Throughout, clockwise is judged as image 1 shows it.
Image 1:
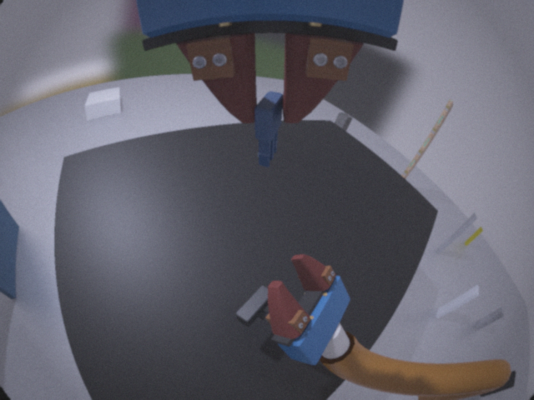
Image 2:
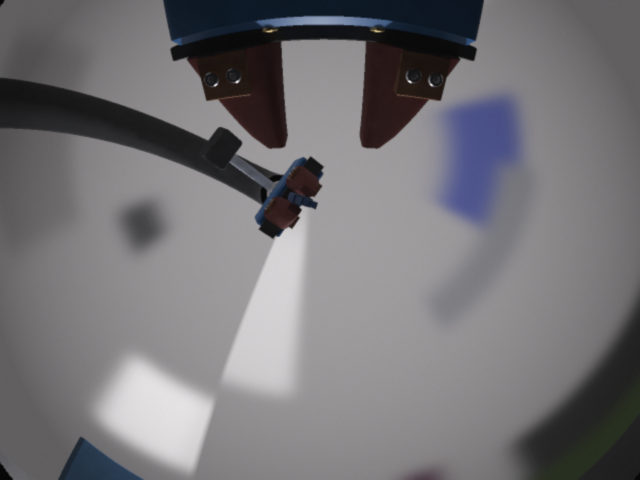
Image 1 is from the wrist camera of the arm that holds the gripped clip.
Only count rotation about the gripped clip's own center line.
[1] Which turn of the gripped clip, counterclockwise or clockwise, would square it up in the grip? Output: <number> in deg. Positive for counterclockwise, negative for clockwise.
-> 19
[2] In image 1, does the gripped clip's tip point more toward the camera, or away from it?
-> Away
